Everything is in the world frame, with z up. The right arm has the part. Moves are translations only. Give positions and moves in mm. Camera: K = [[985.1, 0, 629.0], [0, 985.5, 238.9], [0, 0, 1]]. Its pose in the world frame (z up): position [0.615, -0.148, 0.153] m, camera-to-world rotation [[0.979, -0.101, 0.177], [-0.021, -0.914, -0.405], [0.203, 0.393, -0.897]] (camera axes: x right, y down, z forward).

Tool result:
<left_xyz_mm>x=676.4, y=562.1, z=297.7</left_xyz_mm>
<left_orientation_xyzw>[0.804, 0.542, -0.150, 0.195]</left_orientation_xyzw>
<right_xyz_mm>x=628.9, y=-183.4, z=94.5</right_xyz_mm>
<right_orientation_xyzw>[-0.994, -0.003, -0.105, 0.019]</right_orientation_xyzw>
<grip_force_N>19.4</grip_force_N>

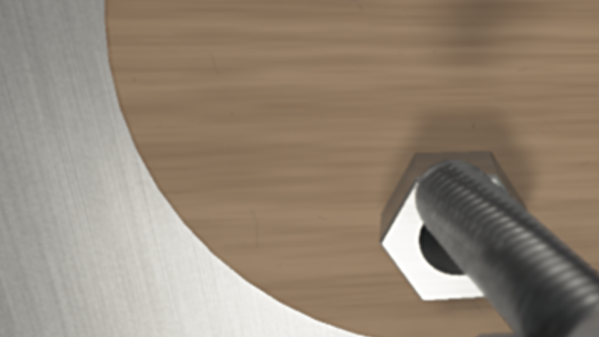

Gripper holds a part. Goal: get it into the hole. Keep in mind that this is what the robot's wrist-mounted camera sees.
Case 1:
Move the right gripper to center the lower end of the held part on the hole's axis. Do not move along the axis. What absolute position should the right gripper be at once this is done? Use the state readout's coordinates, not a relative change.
x=629.3, y=-193.5, z=94.5
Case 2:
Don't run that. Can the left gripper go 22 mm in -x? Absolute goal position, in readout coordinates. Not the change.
x=654.4, y=562.1, z=297.7
